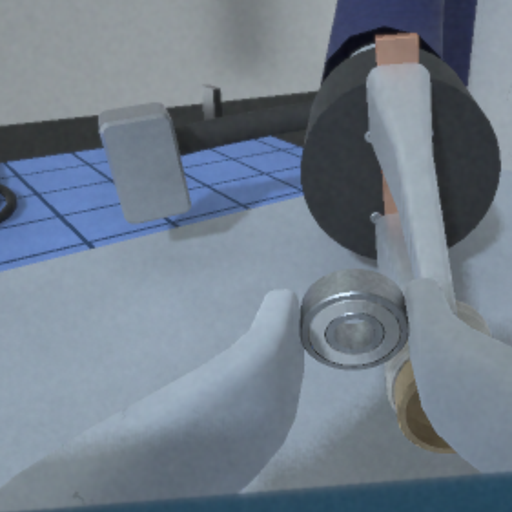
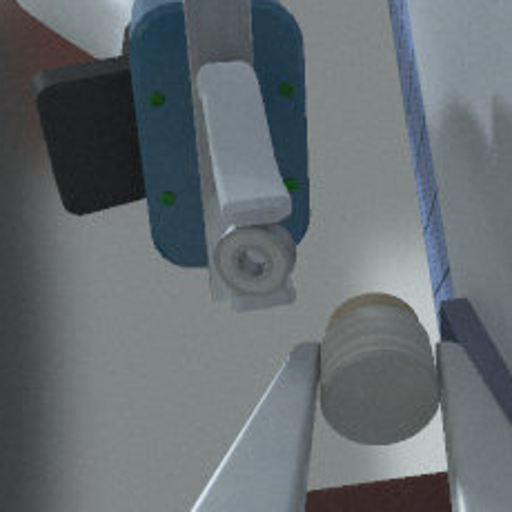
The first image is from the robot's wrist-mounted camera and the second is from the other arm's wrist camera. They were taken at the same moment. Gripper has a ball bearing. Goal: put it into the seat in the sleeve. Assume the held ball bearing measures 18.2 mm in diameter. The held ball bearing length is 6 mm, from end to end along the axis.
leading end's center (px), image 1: [353, 309]
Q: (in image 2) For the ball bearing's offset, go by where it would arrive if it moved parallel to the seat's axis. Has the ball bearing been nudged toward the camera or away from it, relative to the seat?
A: Toward it
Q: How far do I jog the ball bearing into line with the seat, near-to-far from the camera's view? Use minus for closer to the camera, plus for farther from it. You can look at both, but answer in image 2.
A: +16 mm
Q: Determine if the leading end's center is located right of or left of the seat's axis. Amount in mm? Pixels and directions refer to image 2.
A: left, 28 mm
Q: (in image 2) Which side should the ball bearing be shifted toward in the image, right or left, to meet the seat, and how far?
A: Right, 28 mm
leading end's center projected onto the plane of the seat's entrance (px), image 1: [353, 298]
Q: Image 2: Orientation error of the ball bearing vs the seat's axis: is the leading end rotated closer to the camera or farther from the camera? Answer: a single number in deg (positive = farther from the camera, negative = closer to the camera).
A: -1
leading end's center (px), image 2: [252, 263]
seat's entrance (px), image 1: [452, 412]
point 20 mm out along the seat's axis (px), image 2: [368, 285]
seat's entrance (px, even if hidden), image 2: [373, 331]
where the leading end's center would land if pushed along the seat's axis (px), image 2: [250, 271]
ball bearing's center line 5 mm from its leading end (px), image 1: [354, 330]
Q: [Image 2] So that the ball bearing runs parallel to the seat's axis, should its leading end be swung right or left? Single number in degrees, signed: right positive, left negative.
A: 12
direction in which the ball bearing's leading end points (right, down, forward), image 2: [-0.13, 0.36, -0.92]
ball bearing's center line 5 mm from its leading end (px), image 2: [258, 252]
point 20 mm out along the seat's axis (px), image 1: [471, 495]
